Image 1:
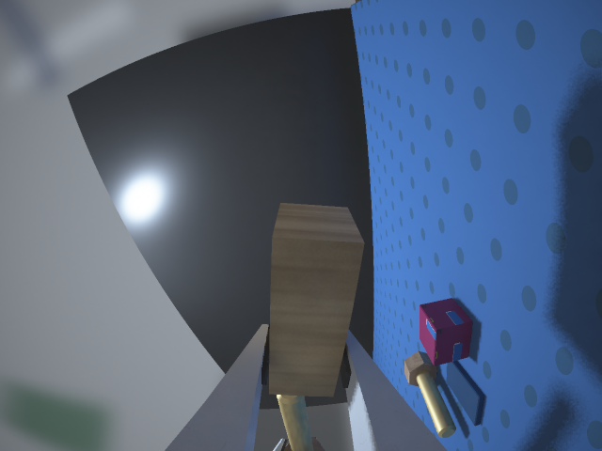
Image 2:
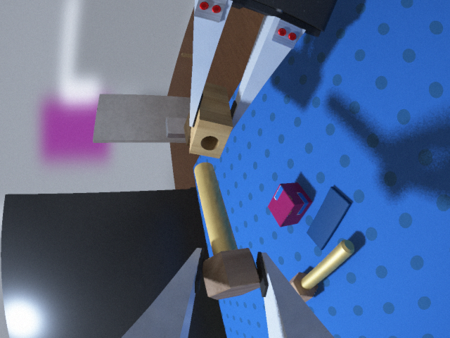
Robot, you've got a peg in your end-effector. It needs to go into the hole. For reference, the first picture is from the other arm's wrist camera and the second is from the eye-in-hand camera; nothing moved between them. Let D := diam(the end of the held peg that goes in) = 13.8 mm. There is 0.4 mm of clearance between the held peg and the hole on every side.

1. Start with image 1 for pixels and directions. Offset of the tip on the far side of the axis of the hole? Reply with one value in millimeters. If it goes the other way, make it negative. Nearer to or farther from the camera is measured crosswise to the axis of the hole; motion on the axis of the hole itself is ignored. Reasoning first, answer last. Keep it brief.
Image 1: tip at [289, 391], hole at [302, 362]
Image 2: tip at [203, 167], hole at [209, 143]
Let g be the gap along the axis, d the offset away from image 1's camera, and s the offset to the right in image 1
s ≈ -4.8 mm
In image 1 it looks 16.3 mm out along the axis: 0.69 g - 0.72 d - 0.02 s = 16.3
In image 2 it looks 16.6 mm out along the axis: 0.64 g + 0.75 d + 0.19 s = 16.6
Solving: g = 25.3 mm, d = 1.8 mm
Answer: 1.8
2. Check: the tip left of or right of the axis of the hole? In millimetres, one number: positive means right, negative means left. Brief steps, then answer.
Tip at [289, 391], hole at [302, 362]
Gap along the axis ≈ 25.4 mm
Pushed straight in, it lands at [292, 358]
Its miss has a component of 10.7 px left
Scale that way ≈ 2.22 px/mm
Offset = 10.7 / 2.22 = 4.8 mm
Answer: -4.8
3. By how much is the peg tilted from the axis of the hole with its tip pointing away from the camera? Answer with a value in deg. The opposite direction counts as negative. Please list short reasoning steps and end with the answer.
Tip at [289, 391]
50 mm back along its center line: [300, 439]
If it were straight, that would be at [286, 437]
The difference has a component of 1.2 px toward the camera
At about 1.31 px/mm, that's 1.2 / 1.31 = 0.9 mm
Its back end leans asin(0.9 / 50) = 1° that way, so its tip points away from the camera
Answer: 1
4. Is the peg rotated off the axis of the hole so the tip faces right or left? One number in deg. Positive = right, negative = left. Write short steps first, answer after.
Tip at [289, 391]
50 mm back along its center line: [300, 439]
If it were straight, that would be at [286, 437]
The difference has a component of 14.4 px right
At about 1.62 px/mm, that's 14.4 / 1.62 = 8.9 mm
Its back end leans asin(8.9 / 50) = 10° that way, so its tip points left
Answer: -10
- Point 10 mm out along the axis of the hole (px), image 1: [301, 376]
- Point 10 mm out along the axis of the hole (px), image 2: [210, 151]
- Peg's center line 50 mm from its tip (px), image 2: [219, 230]
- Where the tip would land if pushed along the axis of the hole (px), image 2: [203, 144]
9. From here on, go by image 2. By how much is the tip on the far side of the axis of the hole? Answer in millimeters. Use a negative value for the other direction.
0.6
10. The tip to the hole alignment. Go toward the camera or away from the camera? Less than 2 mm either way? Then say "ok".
ok
